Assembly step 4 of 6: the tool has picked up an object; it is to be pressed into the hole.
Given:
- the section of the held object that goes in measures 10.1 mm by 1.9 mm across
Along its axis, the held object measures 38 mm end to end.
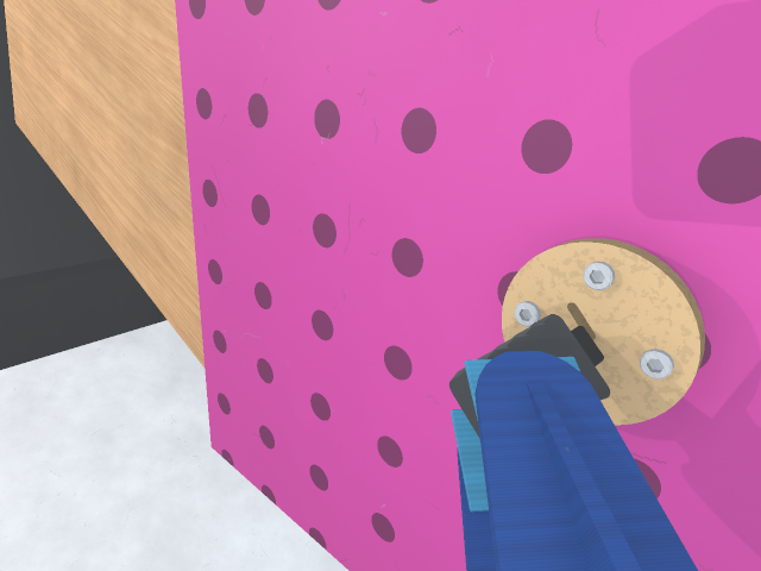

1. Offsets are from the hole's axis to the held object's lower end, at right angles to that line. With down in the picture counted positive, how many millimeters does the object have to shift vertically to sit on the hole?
-4.1 mm
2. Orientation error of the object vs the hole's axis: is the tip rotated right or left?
right
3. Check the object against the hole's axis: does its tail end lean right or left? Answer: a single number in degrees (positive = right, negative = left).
-14
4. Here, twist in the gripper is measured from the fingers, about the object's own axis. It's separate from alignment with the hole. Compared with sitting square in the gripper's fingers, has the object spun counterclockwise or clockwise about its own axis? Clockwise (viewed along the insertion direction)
clockwise
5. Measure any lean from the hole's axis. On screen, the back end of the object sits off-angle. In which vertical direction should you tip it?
Up
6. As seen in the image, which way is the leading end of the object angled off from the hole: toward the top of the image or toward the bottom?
top
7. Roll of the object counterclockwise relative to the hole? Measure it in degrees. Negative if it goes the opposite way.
+3
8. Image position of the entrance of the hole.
[581, 321]
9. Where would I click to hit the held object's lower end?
[591, 342]
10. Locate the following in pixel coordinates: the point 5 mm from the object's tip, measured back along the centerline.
[579, 351]
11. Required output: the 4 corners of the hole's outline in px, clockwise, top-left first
[565, 305], [574, 301], [597, 338], [588, 341]
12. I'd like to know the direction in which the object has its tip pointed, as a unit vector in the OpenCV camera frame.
[0.80, -0.38, 0.46]
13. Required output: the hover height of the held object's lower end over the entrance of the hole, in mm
1.7 mm
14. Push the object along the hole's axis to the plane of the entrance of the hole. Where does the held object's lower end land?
[593, 340]
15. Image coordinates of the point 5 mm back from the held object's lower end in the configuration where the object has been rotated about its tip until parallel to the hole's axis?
[584, 349]
